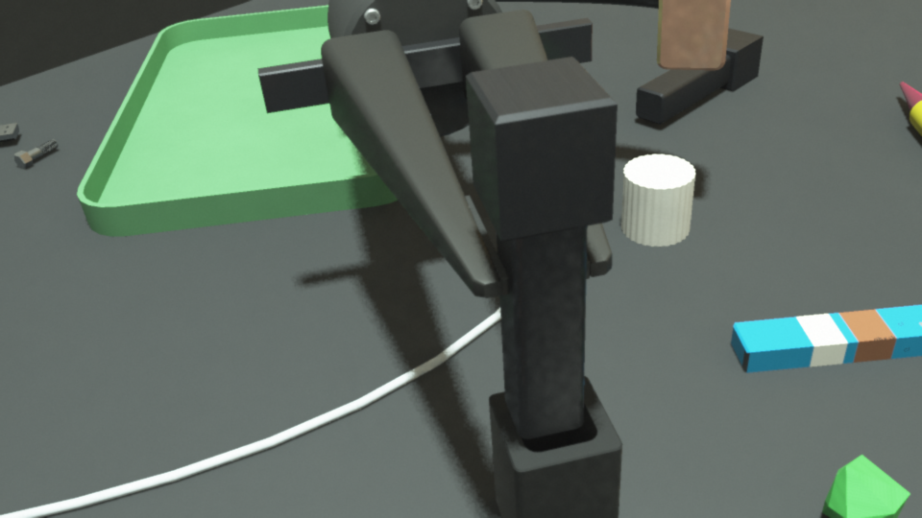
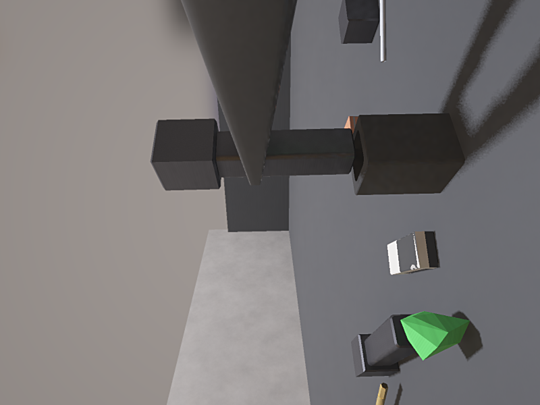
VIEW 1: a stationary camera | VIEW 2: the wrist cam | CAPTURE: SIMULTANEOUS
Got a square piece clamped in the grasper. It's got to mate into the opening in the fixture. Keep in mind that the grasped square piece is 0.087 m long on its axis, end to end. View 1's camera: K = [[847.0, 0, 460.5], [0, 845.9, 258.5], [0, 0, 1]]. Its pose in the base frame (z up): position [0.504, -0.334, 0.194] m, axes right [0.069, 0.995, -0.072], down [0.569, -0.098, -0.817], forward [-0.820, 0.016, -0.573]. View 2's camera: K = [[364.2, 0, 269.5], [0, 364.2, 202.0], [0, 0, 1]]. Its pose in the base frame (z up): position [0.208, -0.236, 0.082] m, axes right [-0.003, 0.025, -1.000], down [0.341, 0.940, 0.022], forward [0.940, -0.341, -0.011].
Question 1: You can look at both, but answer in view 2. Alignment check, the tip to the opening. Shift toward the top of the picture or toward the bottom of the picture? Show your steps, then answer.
Tip at x=350, y=151, opening at x=356, y=156
Gap along the axis ≈ 2.5 mm
Pushed straight in, it lands at x=356, y=151
Its miss has a component of 4.8 px toward the top of the picture
Scale that way ≈ 2.22 px/mm
Offset = 4.8 / 2.22 = 2.2 mm
Final answer: Down
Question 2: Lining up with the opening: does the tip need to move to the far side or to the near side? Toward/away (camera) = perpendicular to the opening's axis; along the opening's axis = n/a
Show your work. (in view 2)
View 2: tip at x=350, y=151, opening at x=356, y=156
View 1: tip at x=543, y=412, opening at x=553, y=419
Let g be the gap along the axis, d the offset away from view 2's camera, and s the offset downward in view 2
s ≈ -2.2 mm
In view 2 it looks 2.7 mm out along the axis: 0.97 g + 0.24 d = 2.7
In view 1 it looks 1.7 mm out along the axis: 0.7 g - 0.68 d - 0.23 s = 1.7
Solving: g = 2.6 mm, d = 0.9 mm
Final answer: Near side
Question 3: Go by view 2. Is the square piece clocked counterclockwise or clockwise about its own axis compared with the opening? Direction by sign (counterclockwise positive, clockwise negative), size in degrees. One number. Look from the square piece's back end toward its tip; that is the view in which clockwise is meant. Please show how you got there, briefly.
Across its tip, its midline runs from x=348, y=138 to x=353, y=164
Matched to the opening, that would run from x=348, y=138 to x=353, y=164
So it's rolled about 0°
Final answer: 0
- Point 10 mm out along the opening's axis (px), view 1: x=552, y=390
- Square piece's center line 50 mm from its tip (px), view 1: x=540, y=245
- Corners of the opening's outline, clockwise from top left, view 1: x=507, y=402, x=576, y=387, x=601, y=438, x=527, y=455
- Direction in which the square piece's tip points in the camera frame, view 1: [0.07, 0.82, 0.57]
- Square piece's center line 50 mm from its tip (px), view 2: x=241, y=154
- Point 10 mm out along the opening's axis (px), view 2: x=335, y=156
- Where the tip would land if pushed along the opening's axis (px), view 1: x=543, y=419
